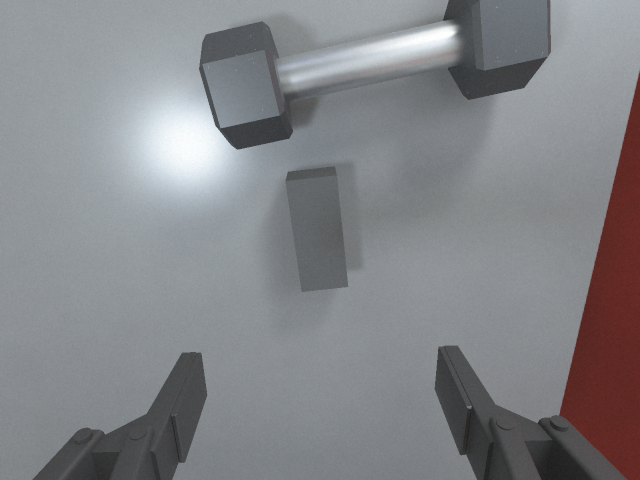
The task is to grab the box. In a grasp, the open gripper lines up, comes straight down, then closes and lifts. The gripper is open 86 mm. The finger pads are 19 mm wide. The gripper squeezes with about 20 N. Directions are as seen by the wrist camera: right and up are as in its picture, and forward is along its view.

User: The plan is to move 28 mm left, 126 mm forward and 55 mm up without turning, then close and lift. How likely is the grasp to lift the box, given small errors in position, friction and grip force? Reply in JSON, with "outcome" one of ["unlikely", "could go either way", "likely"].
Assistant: {"outcome": "could go either way"}

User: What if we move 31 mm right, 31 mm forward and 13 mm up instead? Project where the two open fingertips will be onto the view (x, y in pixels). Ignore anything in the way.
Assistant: [293, 321] and [488, 317]

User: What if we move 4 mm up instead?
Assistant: [204, 362] and [436, 356]

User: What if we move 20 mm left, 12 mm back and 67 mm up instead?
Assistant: [138, 189] and [388, 183]

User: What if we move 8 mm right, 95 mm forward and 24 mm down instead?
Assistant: [261, 363] and [406, 359]
